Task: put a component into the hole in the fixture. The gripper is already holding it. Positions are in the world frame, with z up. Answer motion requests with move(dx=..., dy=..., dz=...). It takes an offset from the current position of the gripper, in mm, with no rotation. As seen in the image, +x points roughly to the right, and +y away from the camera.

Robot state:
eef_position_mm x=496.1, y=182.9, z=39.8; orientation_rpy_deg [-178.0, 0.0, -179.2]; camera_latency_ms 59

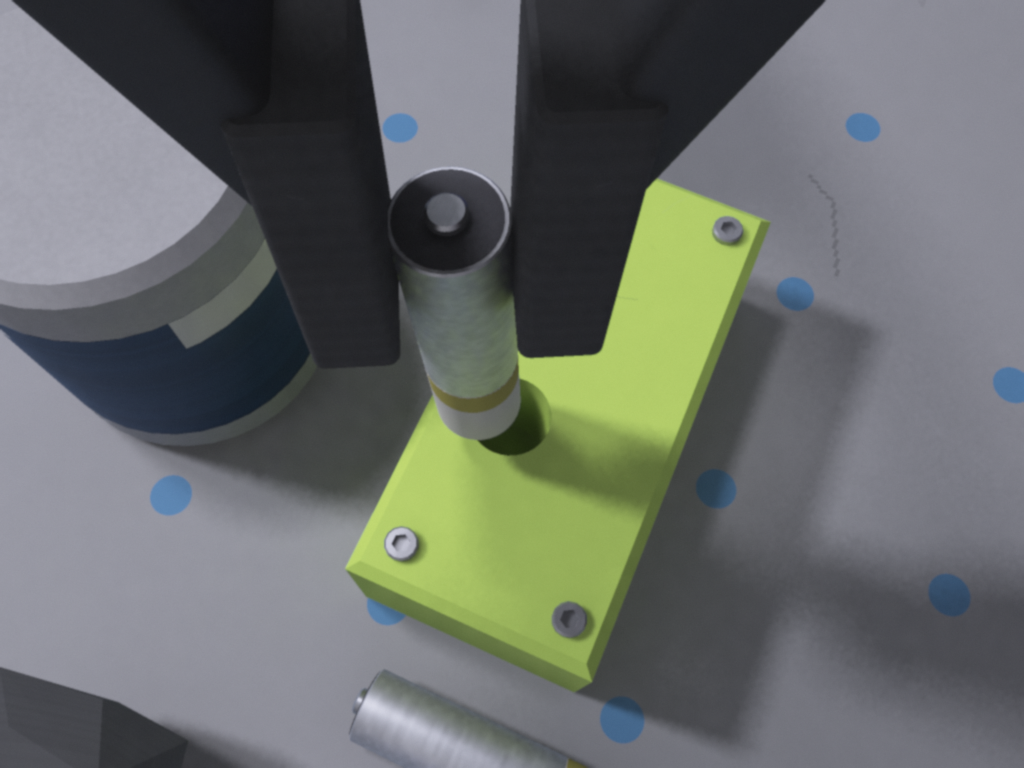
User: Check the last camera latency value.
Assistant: 59 ms
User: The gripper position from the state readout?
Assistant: x=496.1, y=182.9, z=39.8
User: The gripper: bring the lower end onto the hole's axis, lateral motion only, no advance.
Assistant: move(dx=4.2, dy=0.8, dz=0.0)
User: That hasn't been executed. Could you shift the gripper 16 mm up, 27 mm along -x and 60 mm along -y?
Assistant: move(dx=-27.0, dy=-60.0, dz=16.0)
